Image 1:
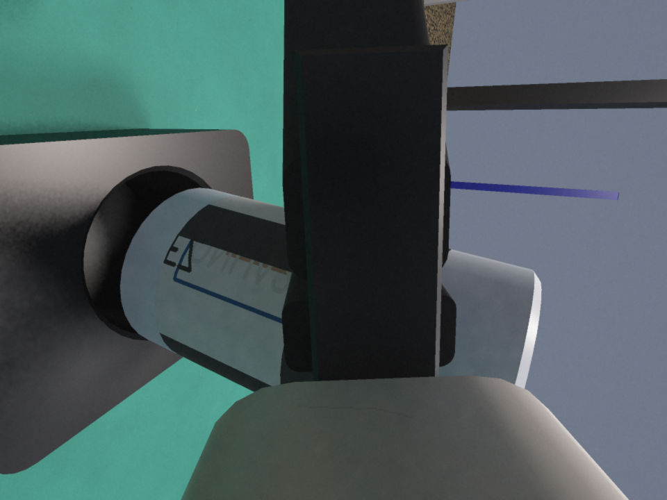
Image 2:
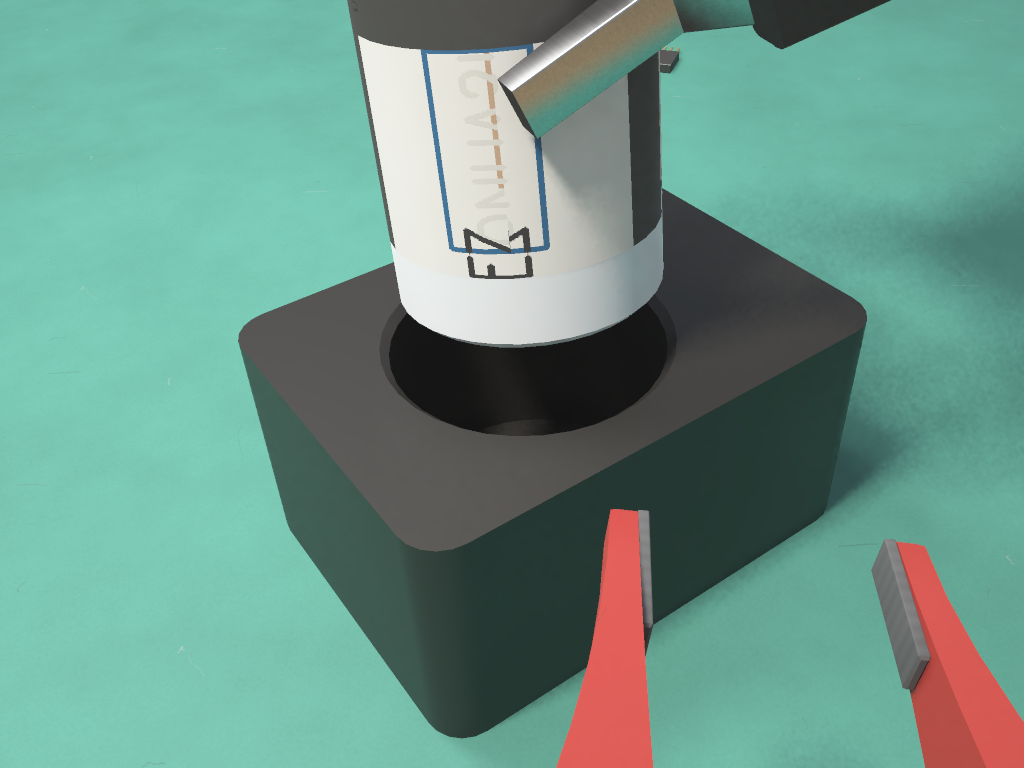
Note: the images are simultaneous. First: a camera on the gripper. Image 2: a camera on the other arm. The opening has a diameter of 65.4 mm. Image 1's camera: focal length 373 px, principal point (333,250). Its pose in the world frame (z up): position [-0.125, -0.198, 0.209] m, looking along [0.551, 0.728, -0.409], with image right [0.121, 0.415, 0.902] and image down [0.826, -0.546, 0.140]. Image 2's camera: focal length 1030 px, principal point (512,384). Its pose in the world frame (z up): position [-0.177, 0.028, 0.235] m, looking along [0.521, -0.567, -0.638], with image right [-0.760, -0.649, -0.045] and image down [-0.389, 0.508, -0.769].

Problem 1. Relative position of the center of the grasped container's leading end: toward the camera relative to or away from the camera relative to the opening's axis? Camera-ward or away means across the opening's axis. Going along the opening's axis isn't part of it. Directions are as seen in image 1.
toward

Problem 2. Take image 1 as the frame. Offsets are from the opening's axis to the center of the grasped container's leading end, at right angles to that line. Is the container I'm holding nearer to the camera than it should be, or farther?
It's nearer than it should be.

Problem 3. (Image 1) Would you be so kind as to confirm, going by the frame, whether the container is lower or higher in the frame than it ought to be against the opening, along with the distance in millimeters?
Lower, 2.6 mm

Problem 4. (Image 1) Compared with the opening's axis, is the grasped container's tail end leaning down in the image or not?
yes

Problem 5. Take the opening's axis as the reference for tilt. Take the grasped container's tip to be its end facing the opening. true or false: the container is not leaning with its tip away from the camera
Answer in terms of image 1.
true

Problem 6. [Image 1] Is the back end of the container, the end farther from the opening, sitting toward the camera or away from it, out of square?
Away from it
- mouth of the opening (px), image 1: (170,254)
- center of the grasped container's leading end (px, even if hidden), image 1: (190,264)
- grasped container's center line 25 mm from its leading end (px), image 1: (242,283)
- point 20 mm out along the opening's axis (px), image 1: (208,261)
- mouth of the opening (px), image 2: (527,335)
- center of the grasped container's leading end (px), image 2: (531,282)
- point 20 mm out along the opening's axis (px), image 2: (524,263)
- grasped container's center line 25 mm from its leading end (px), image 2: (521,179)
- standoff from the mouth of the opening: 13.0 mm
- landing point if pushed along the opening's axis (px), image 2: (532,328)
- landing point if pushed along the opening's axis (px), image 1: (165,259)

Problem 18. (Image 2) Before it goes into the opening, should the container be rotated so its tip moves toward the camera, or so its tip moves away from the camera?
It should be rotated so its tip moves away from the camera.

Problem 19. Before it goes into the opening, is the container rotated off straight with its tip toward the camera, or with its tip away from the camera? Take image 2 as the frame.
It's rotated with its tip toward the camera.
